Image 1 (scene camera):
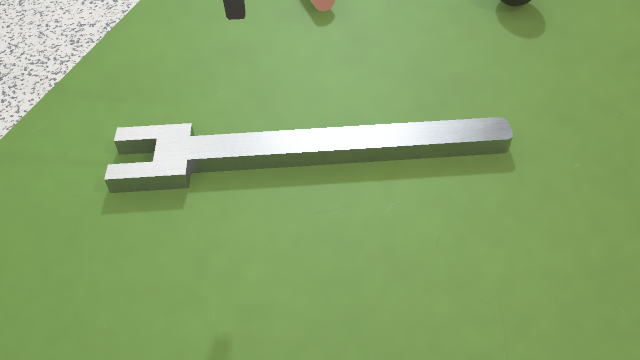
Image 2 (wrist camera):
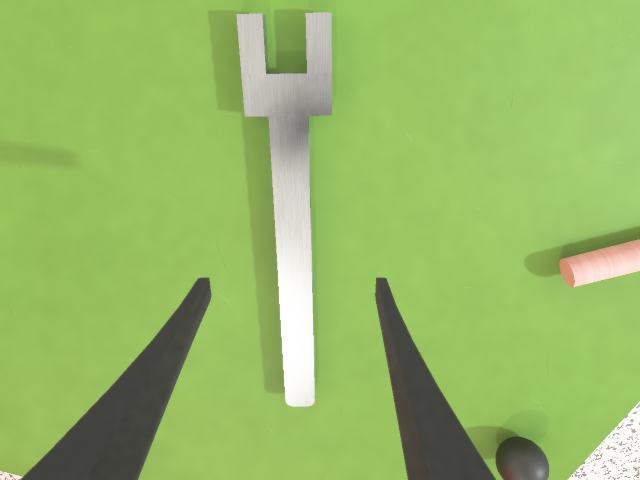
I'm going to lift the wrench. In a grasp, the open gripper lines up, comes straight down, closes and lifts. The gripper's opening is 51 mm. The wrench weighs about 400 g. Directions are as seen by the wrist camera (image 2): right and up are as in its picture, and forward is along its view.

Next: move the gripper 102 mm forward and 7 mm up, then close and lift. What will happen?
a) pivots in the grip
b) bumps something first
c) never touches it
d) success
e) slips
d
